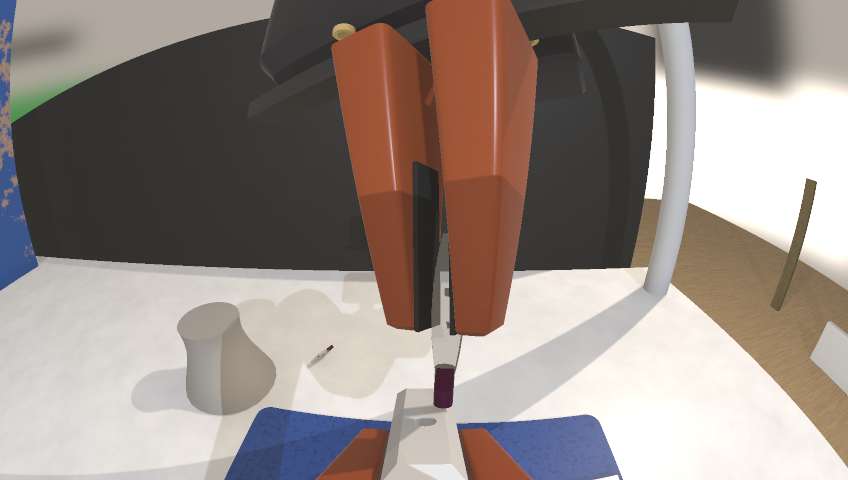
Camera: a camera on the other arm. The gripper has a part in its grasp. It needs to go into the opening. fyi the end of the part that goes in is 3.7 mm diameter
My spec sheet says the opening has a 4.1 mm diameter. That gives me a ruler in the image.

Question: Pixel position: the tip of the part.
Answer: [442, 404]
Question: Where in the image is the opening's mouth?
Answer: [425, 421]
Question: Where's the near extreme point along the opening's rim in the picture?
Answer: [424, 426]
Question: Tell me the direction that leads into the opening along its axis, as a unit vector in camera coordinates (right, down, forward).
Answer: [0.00, 1.00, -0.06]
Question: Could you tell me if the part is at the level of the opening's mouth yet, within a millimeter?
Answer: Yes
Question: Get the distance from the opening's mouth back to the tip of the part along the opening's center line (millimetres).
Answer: 1
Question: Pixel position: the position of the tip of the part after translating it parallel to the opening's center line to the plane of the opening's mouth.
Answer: [442, 407]
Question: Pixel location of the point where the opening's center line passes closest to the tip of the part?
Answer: [425, 417]
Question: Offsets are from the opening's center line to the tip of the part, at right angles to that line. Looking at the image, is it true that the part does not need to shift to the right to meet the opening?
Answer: Yes
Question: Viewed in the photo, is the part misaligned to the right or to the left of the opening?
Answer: Right
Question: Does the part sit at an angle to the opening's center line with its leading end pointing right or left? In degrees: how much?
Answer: 2 degrees left
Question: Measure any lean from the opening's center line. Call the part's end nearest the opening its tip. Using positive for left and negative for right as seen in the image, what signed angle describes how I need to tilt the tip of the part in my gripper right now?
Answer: -2°
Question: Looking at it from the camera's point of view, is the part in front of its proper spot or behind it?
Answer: behind
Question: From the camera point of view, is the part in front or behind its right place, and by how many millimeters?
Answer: Behind, 6 mm
